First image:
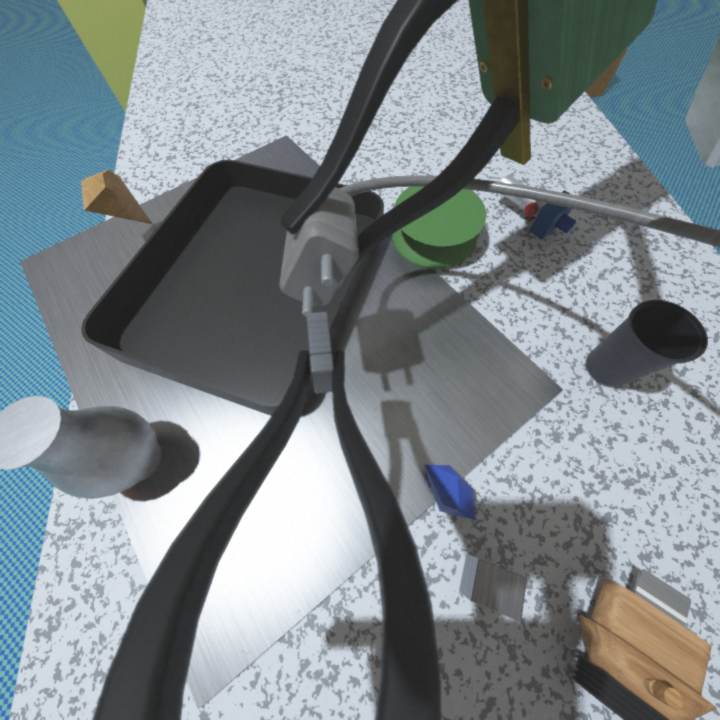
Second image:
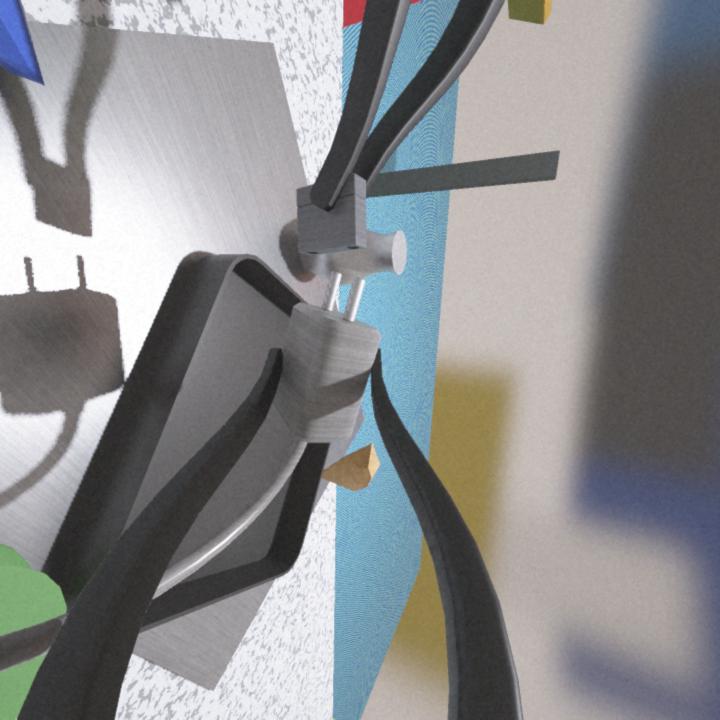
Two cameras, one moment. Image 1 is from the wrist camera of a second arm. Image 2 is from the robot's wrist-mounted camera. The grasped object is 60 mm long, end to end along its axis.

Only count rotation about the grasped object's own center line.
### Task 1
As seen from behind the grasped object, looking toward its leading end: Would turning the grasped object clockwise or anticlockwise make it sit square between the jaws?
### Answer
anticlockwise

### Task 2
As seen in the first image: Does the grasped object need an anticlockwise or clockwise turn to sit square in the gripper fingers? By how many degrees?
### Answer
clockwise, 31 deg
